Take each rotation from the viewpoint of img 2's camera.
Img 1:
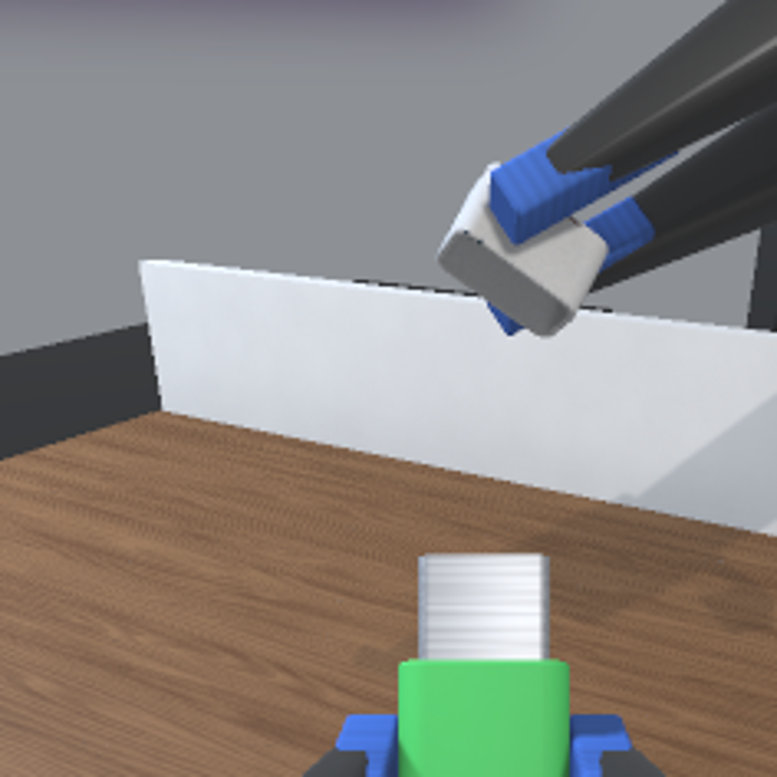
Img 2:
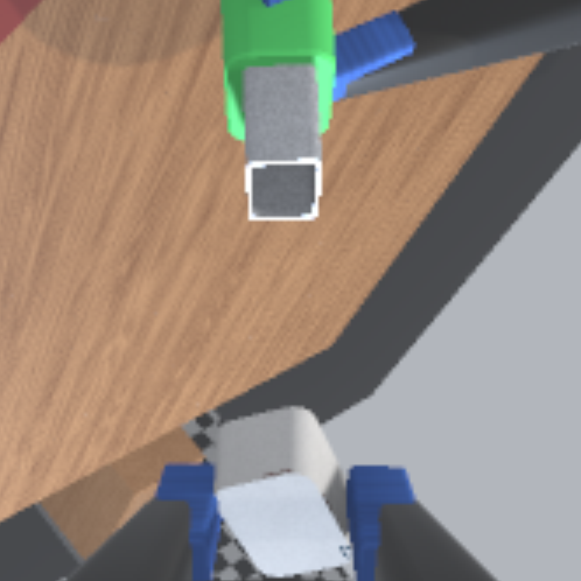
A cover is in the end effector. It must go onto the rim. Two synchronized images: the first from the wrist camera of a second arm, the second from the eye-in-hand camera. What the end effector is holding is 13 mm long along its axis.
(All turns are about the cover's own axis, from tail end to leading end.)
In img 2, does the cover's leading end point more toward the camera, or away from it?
Away
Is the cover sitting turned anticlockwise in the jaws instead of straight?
Yes
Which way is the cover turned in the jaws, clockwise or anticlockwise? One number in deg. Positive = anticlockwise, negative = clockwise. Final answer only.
21
